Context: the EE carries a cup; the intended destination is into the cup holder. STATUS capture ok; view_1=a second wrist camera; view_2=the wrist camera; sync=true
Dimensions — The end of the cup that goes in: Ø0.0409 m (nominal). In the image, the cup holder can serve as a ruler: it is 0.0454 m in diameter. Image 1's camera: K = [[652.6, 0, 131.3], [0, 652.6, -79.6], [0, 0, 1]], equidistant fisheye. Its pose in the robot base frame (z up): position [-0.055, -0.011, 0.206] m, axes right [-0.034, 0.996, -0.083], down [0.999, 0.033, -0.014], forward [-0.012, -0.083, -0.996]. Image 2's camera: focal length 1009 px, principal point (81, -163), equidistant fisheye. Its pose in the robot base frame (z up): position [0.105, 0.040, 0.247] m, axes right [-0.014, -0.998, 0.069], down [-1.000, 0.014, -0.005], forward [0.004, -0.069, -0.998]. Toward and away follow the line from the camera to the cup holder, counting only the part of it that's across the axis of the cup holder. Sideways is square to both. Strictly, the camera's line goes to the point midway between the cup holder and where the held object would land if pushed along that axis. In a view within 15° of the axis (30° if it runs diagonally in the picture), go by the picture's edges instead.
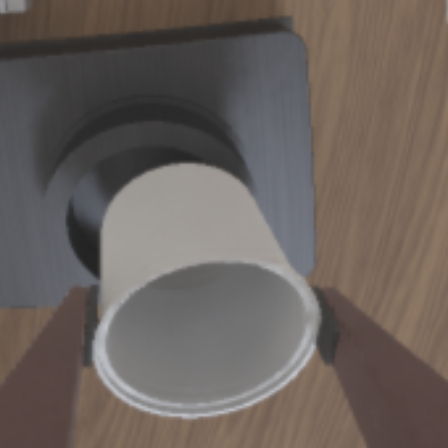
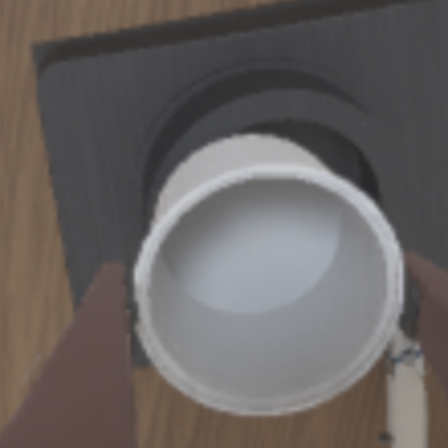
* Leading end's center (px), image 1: (181, 231)
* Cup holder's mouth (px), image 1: (151, 224)
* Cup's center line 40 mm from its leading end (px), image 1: (205, 330)
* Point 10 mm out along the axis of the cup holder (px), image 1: (152, 240)
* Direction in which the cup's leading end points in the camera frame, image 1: [-0.06, -0.11, 0.99]
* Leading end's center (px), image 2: (249, 227)
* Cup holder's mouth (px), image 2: (280, 217)
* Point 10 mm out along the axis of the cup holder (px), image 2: (288, 234)
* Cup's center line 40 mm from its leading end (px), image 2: (267, 286)
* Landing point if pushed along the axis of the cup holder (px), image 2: (246, 220)
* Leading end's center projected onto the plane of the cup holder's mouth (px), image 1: (179, 224)

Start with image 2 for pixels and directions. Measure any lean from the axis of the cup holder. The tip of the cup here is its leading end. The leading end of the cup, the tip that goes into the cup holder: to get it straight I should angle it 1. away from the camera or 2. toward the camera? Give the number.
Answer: 2

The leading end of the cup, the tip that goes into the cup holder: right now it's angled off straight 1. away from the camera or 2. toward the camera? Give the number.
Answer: 1

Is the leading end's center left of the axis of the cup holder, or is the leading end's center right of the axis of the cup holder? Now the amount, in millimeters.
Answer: Left, 6.9 mm

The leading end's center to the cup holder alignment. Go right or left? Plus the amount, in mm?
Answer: Right, 6.9 mm

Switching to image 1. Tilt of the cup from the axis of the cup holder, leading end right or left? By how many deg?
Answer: Left, 3°

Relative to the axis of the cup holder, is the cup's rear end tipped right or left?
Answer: Right
